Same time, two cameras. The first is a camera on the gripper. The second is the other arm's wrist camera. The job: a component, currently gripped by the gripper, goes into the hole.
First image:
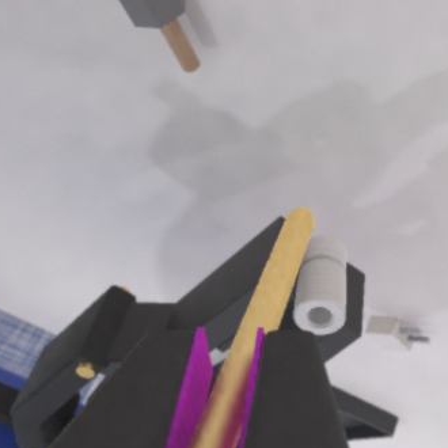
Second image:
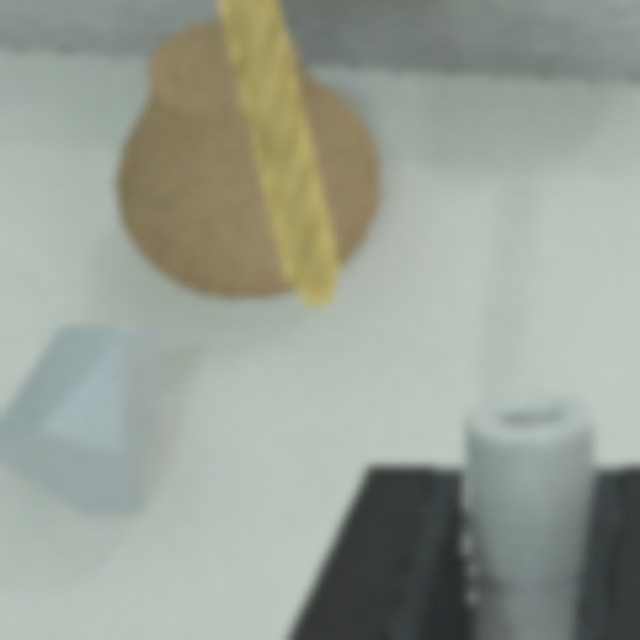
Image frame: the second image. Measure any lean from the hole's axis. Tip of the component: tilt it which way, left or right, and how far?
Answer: 8.8° to the left

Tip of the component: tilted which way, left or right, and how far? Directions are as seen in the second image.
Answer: 8.8° to the right

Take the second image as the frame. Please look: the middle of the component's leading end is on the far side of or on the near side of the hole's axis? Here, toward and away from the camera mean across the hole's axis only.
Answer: Far side

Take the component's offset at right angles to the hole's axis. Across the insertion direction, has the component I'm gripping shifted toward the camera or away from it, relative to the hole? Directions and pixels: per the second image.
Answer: It has shifted away from the camera.

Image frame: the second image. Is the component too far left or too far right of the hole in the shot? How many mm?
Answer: Left, 18.2 mm

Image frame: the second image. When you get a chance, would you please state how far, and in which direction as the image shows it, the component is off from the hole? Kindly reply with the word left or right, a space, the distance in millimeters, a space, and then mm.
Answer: left 18.2 mm

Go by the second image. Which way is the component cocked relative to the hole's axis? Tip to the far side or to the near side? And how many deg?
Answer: Far side, 1.1°

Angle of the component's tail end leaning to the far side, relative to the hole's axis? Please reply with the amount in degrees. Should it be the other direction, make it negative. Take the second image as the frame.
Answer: -1.1
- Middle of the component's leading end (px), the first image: (304, 212)
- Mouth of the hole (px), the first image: (319, 317)
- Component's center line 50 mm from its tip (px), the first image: (218, 430)
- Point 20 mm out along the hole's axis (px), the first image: (315, 390)
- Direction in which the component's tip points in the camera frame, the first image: [0.14, -0.59, 0.80]
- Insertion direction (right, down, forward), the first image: [0.00, -0.64, 0.76]
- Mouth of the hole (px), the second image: (529, 413)
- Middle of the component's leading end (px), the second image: (319, 303)
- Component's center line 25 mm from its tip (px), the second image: (258, 44)
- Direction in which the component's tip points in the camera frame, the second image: [0.15, 0.92, 0.38]
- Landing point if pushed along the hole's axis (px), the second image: (322, 338)
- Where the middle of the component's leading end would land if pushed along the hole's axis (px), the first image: (305, 201)

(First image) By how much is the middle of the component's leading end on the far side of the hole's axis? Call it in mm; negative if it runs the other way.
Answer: -30.3

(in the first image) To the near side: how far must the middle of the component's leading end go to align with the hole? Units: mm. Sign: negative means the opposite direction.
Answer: -30.3
